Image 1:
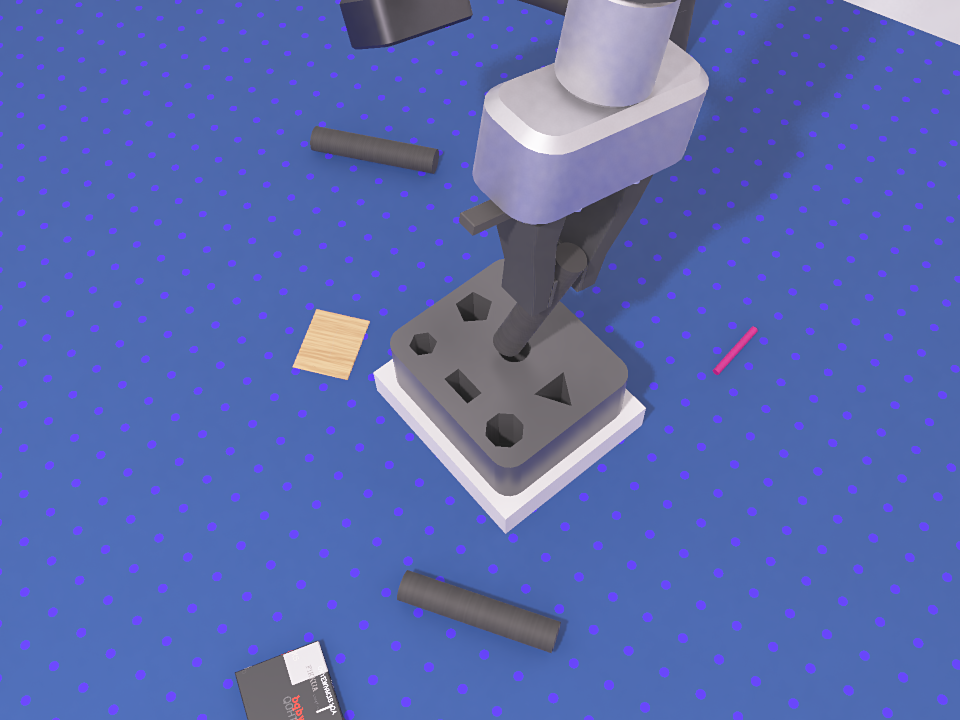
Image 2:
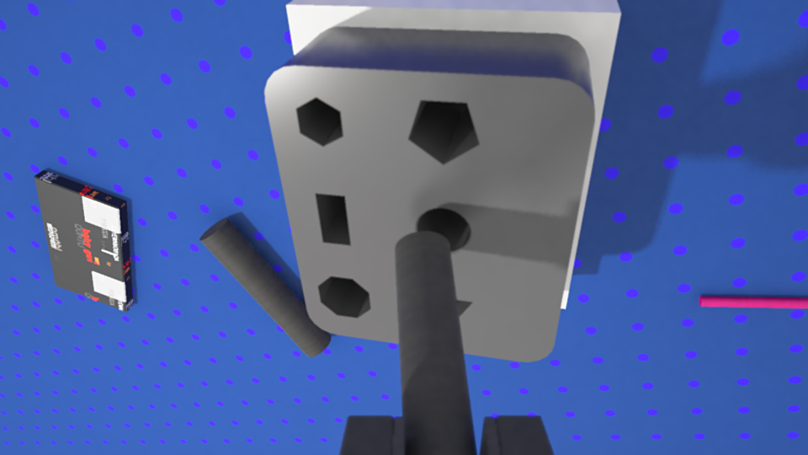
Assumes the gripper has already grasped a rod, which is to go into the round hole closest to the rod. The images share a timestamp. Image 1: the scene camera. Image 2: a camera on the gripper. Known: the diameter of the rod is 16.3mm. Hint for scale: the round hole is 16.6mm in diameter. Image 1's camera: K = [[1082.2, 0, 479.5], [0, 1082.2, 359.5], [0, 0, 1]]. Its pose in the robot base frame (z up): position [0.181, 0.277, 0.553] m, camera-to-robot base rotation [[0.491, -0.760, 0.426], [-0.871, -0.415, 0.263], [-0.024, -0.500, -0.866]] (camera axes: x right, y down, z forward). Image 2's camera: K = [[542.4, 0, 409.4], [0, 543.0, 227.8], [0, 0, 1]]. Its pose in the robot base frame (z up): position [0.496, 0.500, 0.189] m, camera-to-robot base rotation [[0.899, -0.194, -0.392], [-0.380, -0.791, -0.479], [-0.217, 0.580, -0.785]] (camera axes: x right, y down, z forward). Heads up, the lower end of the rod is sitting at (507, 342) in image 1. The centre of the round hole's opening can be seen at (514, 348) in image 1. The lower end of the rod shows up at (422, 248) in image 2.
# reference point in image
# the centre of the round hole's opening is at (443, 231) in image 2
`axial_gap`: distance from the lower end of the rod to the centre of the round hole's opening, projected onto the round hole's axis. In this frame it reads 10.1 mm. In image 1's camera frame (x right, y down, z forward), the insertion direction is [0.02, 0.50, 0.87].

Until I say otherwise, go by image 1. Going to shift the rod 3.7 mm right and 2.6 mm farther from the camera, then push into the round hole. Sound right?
No. Tilt the rod's tail end 21 degrees left, pivoting on its tip. Then make that move, and push it straight in.
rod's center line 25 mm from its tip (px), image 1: (524, 319)
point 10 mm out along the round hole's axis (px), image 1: (514, 338)
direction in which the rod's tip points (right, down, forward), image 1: [-0.33, 0.46, 0.83]
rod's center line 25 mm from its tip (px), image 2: (428, 323)
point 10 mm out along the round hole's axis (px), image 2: (437, 251)
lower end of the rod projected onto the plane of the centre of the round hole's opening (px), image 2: (428, 229)
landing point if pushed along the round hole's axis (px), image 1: (507, 352)

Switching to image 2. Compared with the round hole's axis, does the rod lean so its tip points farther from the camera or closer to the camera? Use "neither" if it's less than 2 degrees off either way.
closer
